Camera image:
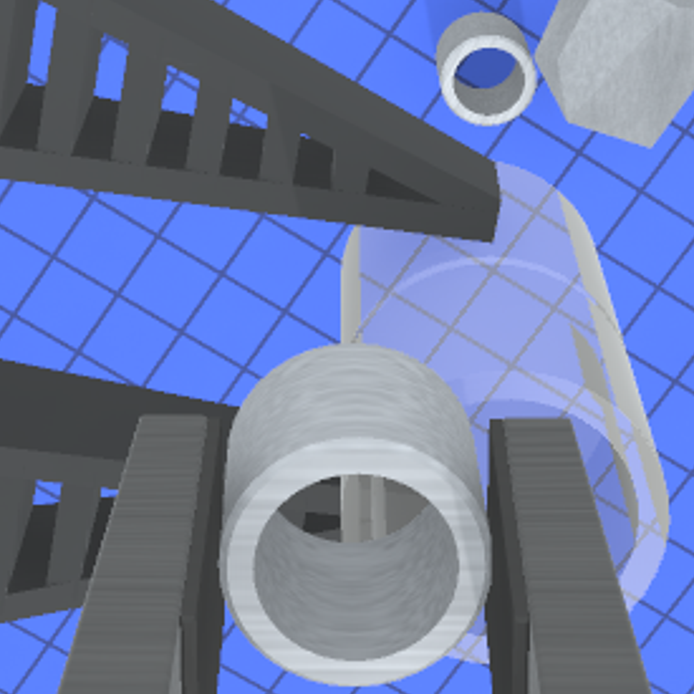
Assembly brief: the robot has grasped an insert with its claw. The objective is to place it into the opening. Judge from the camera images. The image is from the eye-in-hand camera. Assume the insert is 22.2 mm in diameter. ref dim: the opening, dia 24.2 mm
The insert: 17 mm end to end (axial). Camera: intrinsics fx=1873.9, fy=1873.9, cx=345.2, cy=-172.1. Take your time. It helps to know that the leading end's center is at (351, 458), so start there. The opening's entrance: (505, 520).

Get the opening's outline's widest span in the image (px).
267 px

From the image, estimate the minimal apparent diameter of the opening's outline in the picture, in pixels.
236 px

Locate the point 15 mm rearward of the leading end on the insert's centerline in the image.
(355, 553)

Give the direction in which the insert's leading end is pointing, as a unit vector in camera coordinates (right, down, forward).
[-0.02, -0.19, 0.98]

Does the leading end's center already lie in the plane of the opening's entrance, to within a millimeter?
Yes

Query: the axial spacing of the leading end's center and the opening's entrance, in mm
0.6 mm

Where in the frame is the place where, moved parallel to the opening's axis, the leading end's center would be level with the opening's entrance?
(351, 454)

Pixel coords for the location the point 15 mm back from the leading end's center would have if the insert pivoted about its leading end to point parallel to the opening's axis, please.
(352, 559)

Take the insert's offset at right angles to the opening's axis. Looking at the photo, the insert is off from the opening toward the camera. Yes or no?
Yes

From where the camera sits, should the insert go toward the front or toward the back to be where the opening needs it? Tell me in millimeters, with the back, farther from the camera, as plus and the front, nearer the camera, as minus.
+7.8 mm

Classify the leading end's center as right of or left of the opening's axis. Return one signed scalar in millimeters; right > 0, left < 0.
-13.4

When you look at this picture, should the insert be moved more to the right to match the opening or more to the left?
right

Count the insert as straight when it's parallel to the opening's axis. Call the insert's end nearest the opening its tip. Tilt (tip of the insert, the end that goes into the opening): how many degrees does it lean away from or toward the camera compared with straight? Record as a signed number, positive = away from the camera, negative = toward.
2°

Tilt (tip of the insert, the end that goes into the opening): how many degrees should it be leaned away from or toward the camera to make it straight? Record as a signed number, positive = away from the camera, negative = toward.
-2°
